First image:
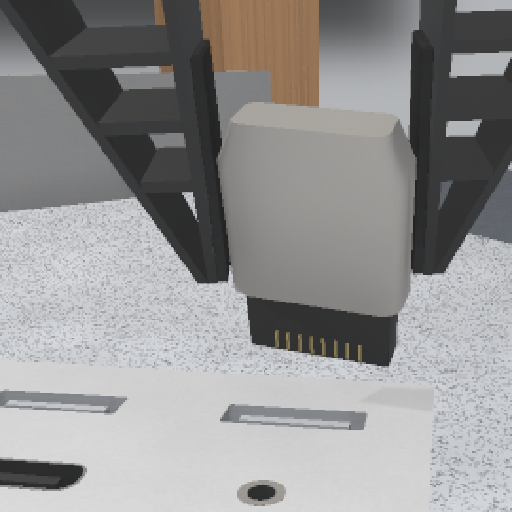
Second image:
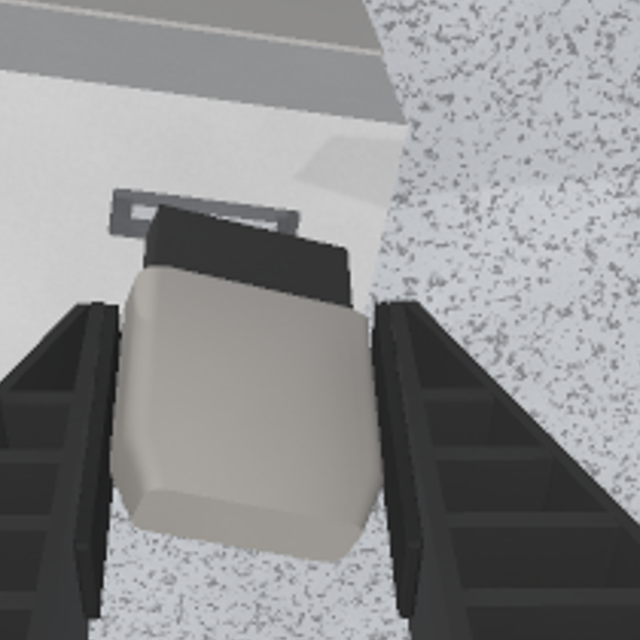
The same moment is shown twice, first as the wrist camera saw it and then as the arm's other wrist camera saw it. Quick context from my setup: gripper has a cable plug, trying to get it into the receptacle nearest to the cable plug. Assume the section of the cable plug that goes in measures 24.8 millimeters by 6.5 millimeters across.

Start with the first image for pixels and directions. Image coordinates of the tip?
[323, 345]
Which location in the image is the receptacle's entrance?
[294, 417]
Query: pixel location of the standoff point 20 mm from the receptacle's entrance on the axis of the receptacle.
[291, 309]
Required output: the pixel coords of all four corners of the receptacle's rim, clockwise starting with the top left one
[229, 404], [367, 412], [363, 431], [218, 421]
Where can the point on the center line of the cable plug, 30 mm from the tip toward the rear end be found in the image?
[316, 184]
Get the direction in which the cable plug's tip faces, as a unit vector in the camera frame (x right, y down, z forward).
[0.04, 0.73, 0.68]
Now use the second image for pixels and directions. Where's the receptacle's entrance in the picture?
[204, 223]
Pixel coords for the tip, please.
[247, 242]
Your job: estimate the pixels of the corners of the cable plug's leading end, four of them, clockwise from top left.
[159, 202], [348, 247], [329, 279], [145, 237]
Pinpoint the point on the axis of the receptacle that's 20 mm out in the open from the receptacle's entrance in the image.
[205, 301]
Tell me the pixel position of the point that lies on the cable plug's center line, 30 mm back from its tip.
[247, 445]
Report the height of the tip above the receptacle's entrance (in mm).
12 mm
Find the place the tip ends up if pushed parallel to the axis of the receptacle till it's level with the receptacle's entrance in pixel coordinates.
[243, 198]
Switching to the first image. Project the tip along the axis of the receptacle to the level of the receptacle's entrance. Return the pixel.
[324, 407]
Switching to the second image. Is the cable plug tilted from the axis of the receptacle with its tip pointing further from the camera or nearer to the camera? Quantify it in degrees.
Nearer, 17 degrees
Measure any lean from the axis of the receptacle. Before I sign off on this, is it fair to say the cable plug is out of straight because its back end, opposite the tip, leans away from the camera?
Yes
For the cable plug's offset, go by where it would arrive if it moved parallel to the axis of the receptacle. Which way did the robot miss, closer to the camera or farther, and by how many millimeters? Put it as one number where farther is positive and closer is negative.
-4 mm
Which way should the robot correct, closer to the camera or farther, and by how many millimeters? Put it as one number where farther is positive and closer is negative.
+4 mm
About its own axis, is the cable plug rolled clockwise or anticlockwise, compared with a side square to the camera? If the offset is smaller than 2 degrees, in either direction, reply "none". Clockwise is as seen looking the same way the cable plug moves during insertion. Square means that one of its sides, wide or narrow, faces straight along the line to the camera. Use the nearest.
Clockwise
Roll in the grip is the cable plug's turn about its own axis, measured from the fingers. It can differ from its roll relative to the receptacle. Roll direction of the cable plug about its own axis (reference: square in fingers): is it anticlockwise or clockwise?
Clockwise
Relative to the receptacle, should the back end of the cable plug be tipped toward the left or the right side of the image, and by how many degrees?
Toward the right side, 2 degrees
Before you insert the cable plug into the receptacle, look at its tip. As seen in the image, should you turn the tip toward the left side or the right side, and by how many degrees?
The left side, 2 degrees
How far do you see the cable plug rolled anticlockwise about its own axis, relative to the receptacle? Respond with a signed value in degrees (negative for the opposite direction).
-9
